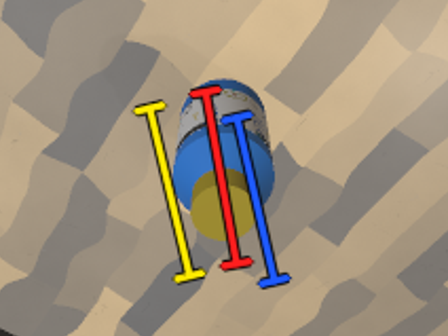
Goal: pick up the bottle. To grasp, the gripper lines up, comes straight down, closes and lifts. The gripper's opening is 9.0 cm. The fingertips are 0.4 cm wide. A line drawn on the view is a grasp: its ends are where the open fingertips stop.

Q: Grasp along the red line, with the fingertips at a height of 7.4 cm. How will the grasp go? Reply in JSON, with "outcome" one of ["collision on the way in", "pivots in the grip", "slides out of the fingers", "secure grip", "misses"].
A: {"outcome": "secure grip"}
